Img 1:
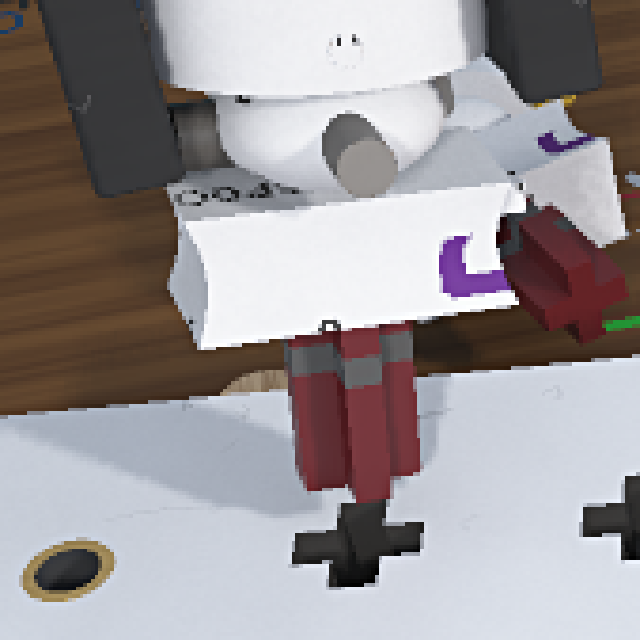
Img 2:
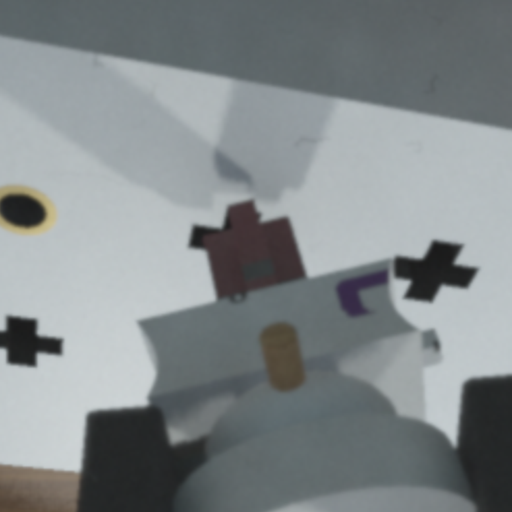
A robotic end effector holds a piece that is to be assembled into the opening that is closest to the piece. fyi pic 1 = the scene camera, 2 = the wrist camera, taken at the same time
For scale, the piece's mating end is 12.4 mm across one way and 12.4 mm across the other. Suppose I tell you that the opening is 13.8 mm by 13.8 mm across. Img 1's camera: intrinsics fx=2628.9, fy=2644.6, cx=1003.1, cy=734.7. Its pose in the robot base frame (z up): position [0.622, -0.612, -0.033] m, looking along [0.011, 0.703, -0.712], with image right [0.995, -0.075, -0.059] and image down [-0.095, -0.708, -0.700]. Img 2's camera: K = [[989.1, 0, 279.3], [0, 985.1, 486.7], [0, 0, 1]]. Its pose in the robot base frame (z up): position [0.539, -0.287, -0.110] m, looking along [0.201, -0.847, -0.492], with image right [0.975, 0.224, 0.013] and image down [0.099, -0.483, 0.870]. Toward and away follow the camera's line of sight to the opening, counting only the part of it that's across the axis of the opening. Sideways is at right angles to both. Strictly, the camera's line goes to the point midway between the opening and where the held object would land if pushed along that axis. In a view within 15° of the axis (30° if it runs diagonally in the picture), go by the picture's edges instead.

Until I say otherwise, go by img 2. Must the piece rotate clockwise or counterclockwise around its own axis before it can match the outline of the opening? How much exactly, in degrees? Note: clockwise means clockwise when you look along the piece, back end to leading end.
21° clockwise

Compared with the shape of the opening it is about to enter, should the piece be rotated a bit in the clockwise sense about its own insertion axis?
Yes

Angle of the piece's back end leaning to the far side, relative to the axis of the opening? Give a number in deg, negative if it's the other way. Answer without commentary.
-9

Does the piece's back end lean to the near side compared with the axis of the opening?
yes

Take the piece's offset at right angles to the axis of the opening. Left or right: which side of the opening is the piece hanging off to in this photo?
right

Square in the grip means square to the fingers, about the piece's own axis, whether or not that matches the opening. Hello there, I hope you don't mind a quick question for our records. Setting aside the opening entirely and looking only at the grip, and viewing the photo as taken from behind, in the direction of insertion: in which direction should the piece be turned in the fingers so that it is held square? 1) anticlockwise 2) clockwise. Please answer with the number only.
2

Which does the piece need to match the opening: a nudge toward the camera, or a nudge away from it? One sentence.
It needs a nudge away from the camera.

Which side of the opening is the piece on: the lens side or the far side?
the lens side
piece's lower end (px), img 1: (360, 475)
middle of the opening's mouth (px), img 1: (357, 543)
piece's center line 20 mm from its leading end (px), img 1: (344, 302)
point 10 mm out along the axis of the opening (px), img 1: (335, 470)
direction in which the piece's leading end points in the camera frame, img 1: [-0.05, 0.83, 0.56]
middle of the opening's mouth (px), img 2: (235, 242)
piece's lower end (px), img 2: (248, 235)
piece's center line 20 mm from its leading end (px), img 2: (272, 330)
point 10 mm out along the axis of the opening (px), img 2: (235, 294)
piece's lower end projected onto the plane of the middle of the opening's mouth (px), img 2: (248, 214)
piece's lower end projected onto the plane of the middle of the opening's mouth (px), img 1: (369, 505)
